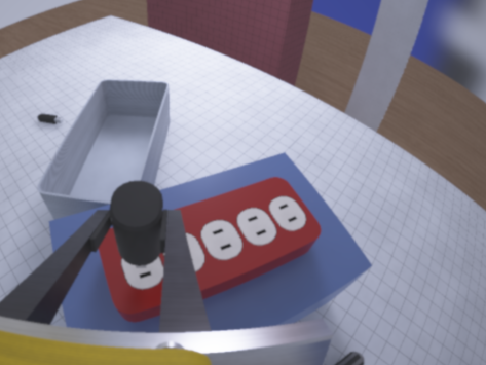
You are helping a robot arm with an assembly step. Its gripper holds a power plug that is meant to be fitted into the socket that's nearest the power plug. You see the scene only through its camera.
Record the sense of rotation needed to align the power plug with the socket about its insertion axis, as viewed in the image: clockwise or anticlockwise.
anticlockwise

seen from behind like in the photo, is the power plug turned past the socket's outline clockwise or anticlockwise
clockwise

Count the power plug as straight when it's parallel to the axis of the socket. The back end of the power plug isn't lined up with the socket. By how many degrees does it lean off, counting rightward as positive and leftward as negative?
+3°

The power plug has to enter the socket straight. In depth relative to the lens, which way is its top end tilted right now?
Toward the lens

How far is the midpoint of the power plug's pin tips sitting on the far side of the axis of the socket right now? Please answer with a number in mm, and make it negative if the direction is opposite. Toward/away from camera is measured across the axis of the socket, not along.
0.8

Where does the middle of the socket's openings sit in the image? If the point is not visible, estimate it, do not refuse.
(142, 266)

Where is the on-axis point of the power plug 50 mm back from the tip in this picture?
(137, 213)

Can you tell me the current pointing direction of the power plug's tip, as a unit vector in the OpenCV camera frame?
[-0.05, 0.68, 0.74]

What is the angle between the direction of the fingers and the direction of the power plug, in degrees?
51°

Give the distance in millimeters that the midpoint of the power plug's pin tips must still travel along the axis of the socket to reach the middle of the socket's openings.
10.5 mm

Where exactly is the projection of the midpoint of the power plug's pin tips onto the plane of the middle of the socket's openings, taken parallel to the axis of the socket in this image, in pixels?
(143, 265)
